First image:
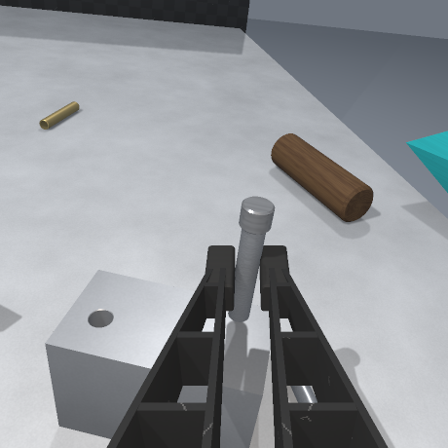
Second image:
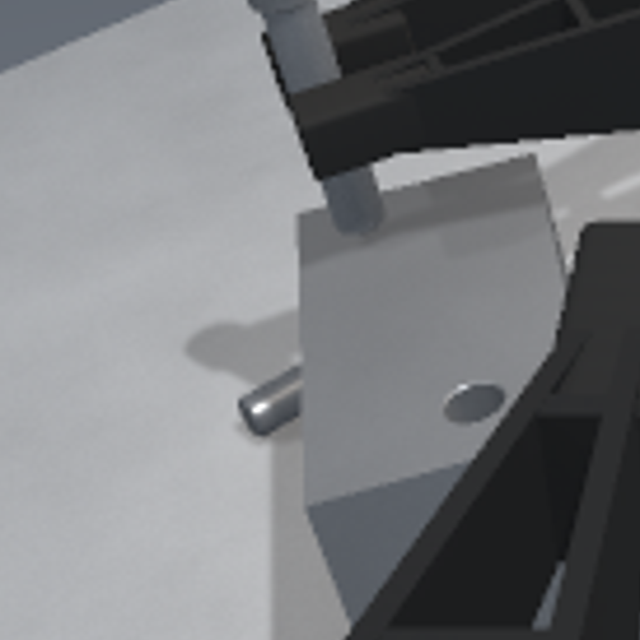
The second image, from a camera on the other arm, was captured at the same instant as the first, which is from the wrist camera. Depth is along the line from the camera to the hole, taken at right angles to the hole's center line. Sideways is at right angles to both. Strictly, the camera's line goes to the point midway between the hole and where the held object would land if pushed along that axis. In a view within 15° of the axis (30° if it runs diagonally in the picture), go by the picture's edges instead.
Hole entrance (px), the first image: (100, 318)
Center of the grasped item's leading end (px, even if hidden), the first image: (238, 315)
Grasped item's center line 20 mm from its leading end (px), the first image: (246, 268)
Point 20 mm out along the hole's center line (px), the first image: (97, 270)
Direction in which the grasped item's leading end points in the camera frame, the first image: [-0.14, 0.83, 0.54]
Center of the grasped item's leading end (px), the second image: (362, 222)
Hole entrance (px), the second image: (473, 402)
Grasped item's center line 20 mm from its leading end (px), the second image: (321, 101)
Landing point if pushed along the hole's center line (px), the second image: (368, 241)
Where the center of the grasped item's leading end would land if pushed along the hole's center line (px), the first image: (237, 322)
